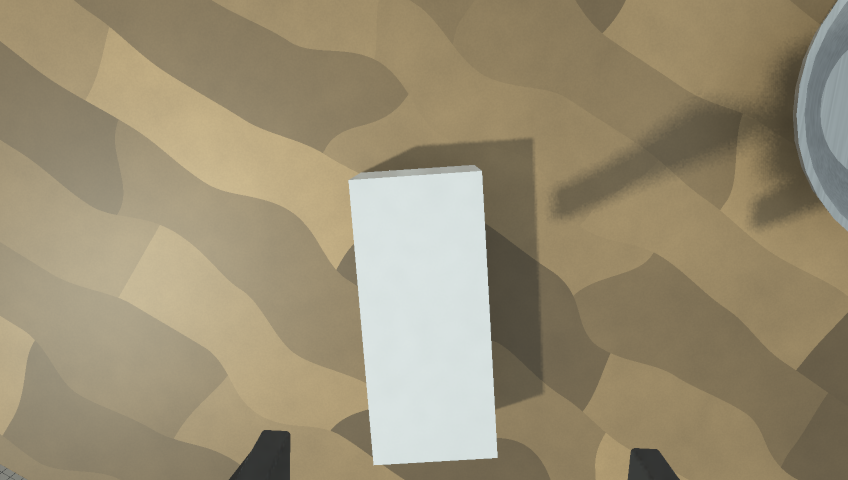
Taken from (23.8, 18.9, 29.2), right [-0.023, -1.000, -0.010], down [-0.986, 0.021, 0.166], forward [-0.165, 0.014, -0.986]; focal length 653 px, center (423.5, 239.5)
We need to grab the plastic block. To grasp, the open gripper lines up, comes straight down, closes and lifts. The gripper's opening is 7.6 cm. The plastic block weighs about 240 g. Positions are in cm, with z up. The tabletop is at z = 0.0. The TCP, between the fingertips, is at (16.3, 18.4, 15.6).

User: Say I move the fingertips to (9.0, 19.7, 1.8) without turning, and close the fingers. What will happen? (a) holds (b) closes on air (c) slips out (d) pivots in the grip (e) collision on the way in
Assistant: b
